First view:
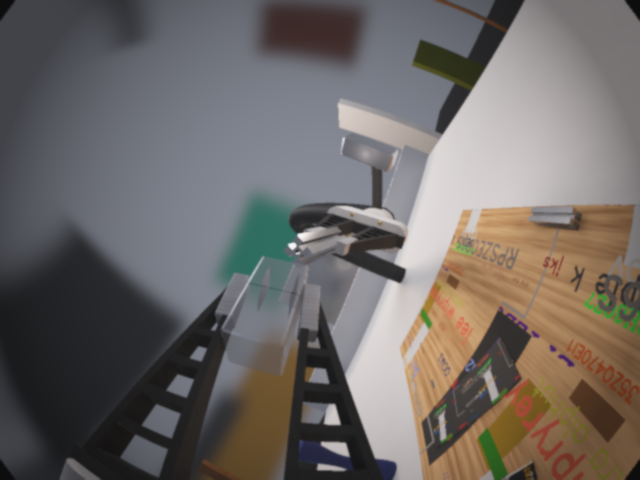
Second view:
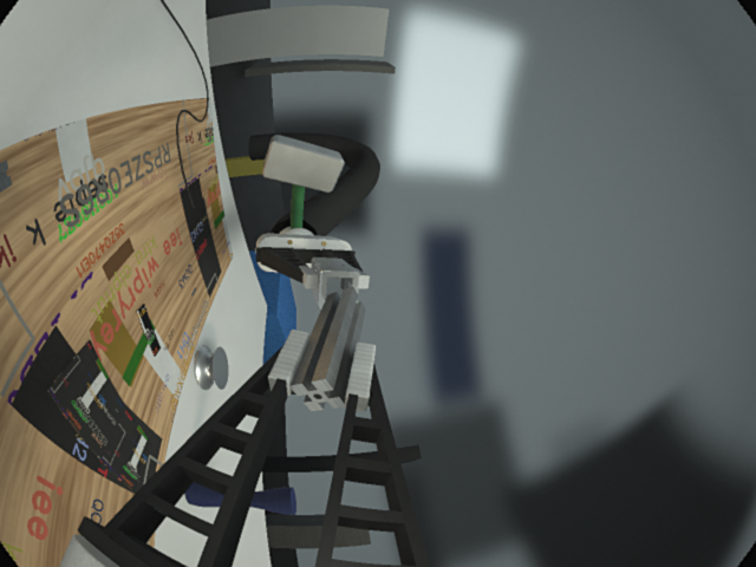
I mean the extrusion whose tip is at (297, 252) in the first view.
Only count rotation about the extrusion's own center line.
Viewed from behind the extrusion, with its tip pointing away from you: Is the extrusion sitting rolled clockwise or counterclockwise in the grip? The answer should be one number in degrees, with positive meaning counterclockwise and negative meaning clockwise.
31
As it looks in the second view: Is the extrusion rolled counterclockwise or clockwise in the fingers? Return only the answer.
Counterclockwise
